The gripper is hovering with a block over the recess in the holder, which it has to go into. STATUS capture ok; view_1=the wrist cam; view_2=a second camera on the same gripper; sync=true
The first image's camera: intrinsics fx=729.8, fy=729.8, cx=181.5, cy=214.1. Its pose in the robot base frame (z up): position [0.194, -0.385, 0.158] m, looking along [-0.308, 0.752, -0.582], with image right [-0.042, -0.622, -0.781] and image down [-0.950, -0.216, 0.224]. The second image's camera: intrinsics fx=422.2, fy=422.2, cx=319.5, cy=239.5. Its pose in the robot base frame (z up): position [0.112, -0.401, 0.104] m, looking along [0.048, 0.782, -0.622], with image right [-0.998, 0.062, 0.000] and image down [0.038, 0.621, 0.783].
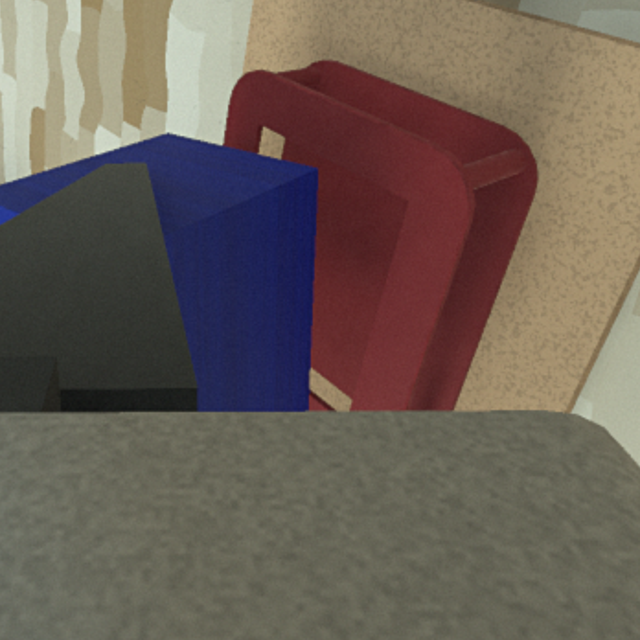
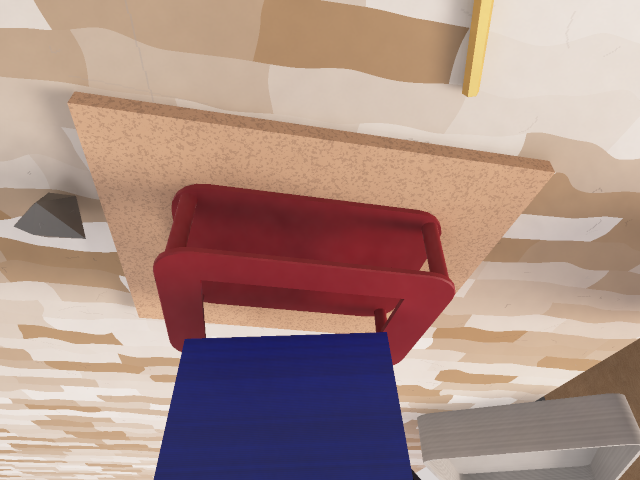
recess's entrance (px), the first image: (301, 274)
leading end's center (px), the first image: (237, 269)
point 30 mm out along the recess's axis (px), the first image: (203, 313)
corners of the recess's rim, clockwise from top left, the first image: (258, 124), (409, 201), (345, 424), (224, 326)
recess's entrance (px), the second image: (295, 324)
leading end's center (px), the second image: (290, 371)
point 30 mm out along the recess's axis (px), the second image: (292, 421)
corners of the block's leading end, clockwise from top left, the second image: (184, 338), (386, 331), (374, 398), (211, 404)
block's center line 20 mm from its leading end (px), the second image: (289, 435)
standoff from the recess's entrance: 12.4 mm
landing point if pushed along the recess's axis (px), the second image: (291, 336)
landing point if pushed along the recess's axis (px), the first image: (275, 255)
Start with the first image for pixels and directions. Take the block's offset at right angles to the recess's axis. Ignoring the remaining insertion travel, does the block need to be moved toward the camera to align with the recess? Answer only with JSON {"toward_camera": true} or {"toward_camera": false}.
{"toward_camera": true}
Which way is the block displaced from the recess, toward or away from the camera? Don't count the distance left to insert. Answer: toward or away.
away
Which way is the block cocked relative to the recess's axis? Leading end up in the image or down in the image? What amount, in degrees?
6° up
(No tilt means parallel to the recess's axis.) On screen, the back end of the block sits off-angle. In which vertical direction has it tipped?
Down
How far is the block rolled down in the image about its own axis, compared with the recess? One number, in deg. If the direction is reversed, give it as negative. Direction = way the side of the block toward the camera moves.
-10
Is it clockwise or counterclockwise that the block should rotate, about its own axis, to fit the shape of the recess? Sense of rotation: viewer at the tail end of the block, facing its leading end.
clockwise
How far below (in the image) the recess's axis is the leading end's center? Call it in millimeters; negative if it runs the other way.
-6.3
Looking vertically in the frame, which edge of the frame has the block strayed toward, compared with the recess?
The top edge
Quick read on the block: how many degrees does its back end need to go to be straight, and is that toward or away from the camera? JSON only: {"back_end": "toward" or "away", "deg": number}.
{"back_end": "away", "deg": 5}
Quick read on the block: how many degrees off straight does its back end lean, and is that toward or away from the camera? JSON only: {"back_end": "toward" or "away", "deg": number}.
{"back_end": "toward", "deg": 5}
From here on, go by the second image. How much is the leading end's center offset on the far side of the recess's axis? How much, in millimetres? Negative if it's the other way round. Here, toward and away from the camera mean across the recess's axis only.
8.7
